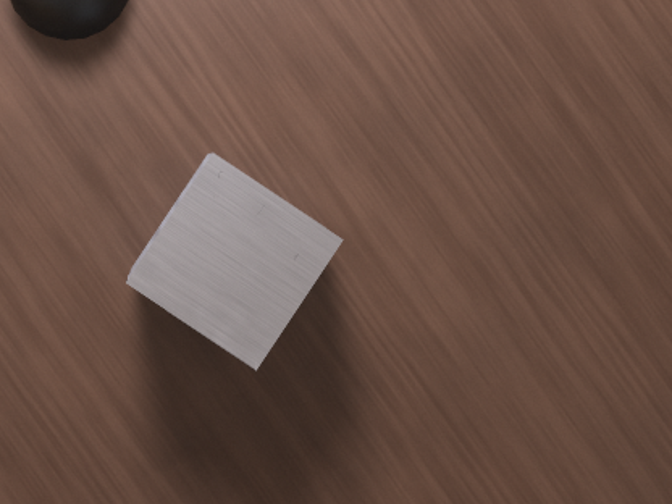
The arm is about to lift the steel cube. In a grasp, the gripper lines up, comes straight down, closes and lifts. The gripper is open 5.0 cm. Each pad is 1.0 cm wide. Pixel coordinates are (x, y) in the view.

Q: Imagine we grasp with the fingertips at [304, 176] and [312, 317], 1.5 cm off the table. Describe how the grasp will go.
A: It slips out as the fingers close.
